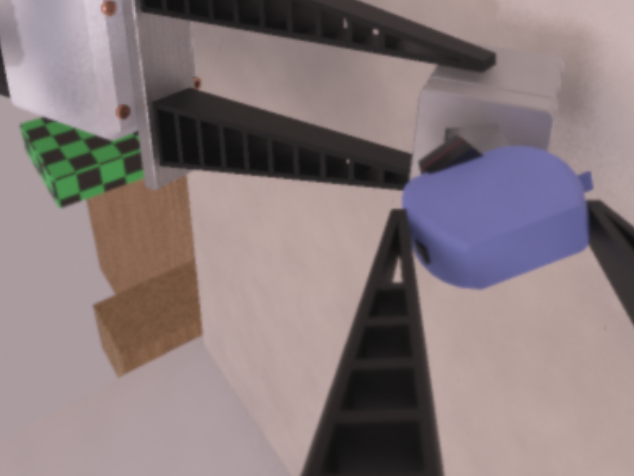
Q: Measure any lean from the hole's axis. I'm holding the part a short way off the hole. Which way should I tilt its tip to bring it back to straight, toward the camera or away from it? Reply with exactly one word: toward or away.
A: toward
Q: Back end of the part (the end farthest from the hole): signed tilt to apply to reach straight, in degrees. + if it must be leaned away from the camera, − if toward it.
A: 16°
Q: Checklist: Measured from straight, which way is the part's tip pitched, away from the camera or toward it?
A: The tip is pitched 16° away from the camera.
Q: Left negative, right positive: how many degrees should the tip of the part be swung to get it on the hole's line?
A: 29°
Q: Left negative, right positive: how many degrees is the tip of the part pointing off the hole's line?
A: -29°
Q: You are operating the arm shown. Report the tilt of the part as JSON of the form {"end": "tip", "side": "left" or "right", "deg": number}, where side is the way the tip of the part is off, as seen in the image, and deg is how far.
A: {"end": "tip", "side": "left", "deg": 29}
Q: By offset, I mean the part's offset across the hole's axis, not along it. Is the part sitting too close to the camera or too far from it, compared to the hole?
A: Too far
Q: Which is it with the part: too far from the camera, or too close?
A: Too far from the camera, 1 mm.
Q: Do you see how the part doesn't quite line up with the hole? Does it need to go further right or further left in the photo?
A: It needs to go further right.
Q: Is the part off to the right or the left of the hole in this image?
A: The left
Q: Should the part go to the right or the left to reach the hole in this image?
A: The right
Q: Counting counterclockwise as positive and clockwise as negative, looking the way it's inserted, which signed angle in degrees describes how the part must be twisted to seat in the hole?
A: -18°
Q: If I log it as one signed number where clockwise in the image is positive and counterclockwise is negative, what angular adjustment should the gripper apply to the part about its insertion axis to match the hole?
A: 18°
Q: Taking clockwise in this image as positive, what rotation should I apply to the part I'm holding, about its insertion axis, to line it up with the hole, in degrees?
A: +18°
